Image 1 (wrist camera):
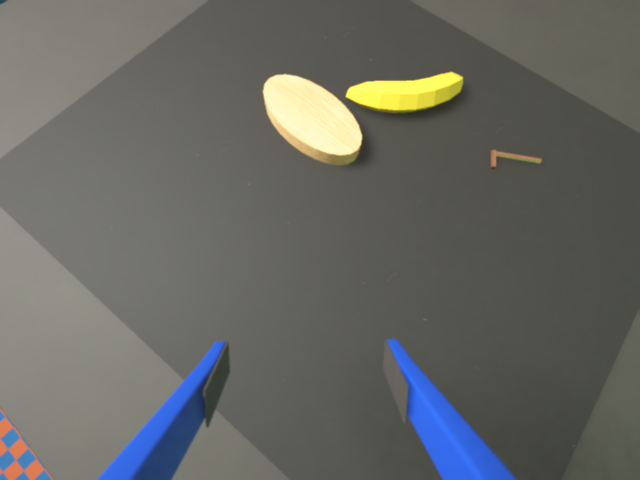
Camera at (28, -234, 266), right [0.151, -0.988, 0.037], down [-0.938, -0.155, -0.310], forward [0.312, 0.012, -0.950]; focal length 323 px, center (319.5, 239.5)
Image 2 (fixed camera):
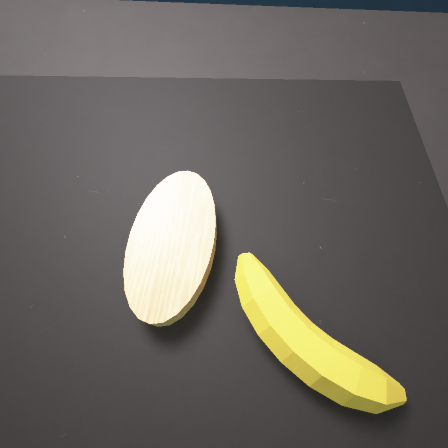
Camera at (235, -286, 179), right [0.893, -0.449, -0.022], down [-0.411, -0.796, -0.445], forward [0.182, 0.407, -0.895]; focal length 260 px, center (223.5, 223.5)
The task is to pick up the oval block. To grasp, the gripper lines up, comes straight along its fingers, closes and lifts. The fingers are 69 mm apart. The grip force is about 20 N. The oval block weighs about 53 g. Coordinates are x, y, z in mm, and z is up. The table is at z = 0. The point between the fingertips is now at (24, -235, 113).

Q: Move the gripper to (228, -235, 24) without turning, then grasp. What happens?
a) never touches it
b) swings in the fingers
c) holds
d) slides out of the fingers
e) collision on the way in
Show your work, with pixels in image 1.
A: Open fingertips: (306, 115) and (382, 117)
Their height above the table: 24 mm
Way in: clear.
Between the pads: nothing. They close 4 mm short of it.
Answer: a

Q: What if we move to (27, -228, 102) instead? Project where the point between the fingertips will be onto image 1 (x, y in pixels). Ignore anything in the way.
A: (294, 346)

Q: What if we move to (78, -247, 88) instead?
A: (343, 258)

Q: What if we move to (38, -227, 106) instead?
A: (296, 321)

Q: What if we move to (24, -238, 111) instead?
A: (315, 356)

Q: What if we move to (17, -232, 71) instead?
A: (301, 365)

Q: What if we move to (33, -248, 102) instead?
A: (338, 340)

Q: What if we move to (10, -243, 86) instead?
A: (318, 386)

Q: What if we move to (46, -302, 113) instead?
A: (459, 330)
